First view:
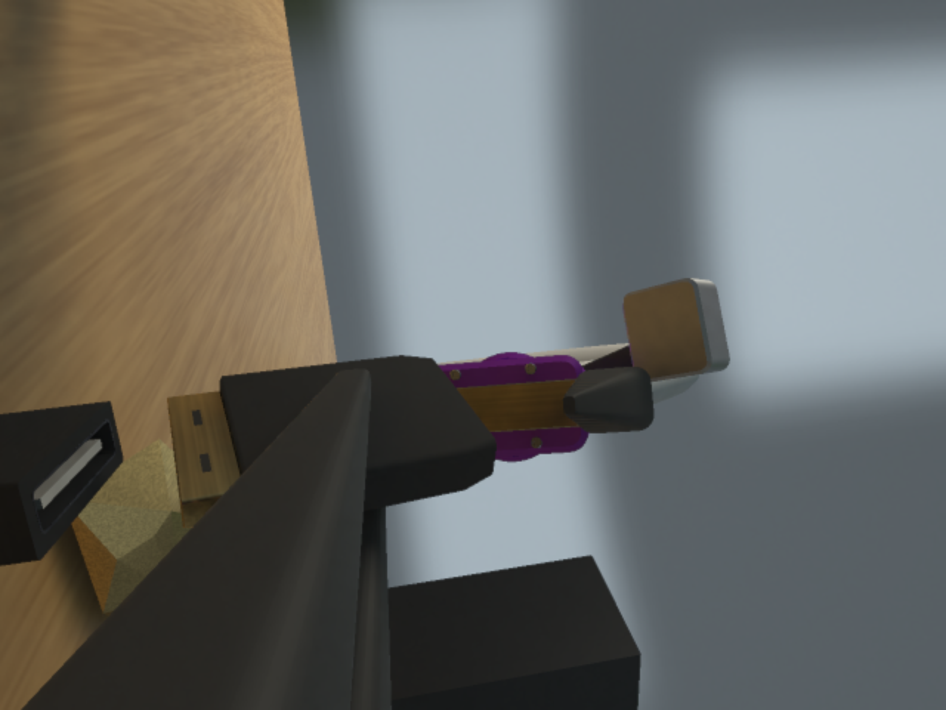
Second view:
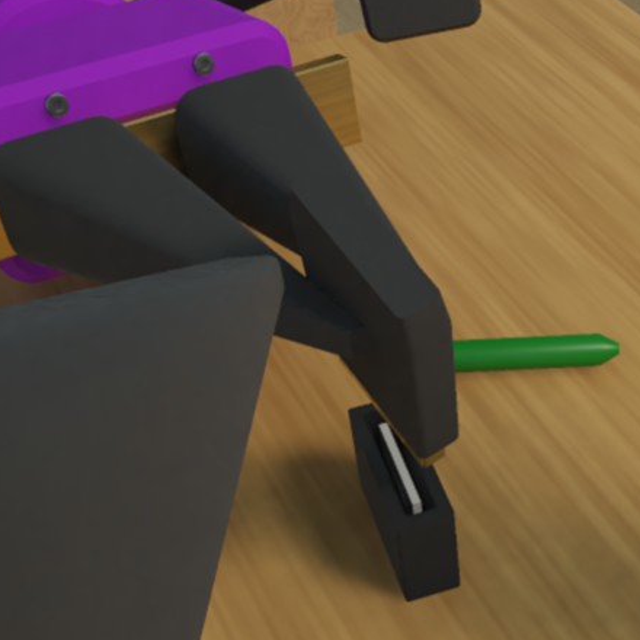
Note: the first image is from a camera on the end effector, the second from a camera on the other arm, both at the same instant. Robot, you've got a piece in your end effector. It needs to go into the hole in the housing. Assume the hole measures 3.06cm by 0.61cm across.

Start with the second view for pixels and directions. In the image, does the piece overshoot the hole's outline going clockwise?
No.
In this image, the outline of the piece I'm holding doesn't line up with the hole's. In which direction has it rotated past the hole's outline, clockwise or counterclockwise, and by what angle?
Counterclockwise, 15.7°.
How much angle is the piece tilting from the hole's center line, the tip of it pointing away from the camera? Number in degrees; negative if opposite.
16.5
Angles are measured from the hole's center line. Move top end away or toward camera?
away
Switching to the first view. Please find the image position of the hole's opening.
(79, 469)
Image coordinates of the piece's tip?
(174, 457)
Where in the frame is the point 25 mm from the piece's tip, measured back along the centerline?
(326, 433)
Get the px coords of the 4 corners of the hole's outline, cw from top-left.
(32, 493), (108, 420), (115, 451), (42, 533)
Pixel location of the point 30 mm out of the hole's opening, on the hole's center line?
(271, 444)
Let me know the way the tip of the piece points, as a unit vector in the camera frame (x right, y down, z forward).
[-0.91, 0.11, -0.41]
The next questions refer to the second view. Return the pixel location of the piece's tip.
(391, 406)
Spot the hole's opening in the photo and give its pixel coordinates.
(398, 459)
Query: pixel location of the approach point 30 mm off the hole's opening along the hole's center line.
(383, 344)
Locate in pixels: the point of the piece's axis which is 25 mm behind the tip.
(379, 333)
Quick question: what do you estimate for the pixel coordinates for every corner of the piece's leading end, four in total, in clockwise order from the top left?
(338, 360), (361, 346), (447, 454), (423, 469)
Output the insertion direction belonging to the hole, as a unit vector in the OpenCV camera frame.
[0.03, 0.67, 0.74]
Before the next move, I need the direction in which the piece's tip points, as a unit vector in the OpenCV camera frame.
[0.00, 0.43, 0.90]
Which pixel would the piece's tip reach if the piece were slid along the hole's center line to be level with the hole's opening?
(398, 459)
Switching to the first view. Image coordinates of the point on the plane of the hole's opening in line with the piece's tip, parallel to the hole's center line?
(79, 469)
